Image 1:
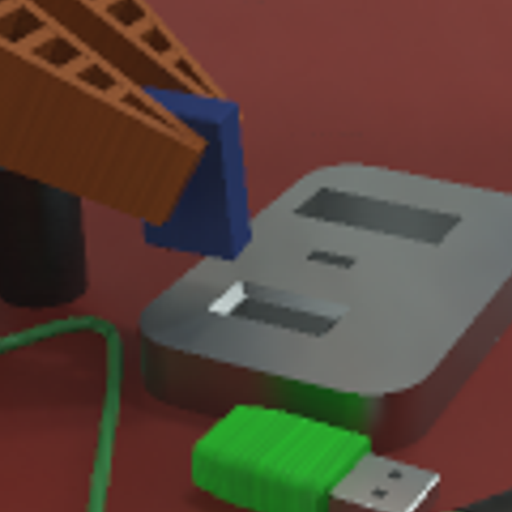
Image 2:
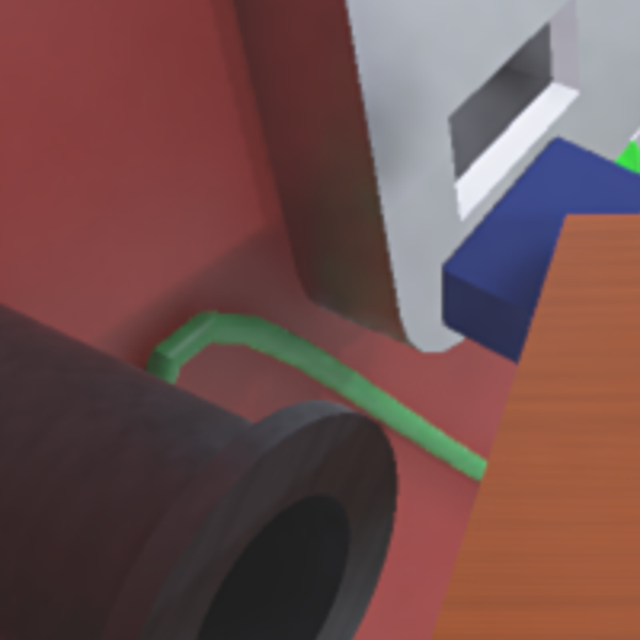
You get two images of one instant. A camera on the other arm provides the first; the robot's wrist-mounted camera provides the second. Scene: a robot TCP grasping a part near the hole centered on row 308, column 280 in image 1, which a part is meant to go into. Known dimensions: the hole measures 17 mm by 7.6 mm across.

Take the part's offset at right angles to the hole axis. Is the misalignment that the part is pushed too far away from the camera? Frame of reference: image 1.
Yes
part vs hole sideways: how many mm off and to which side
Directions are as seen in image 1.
13 mm, left
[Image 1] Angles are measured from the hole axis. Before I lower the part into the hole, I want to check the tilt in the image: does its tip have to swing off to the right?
No
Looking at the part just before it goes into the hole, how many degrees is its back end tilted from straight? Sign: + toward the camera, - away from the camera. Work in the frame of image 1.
+7°
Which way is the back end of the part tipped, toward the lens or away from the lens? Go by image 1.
Toward the lens
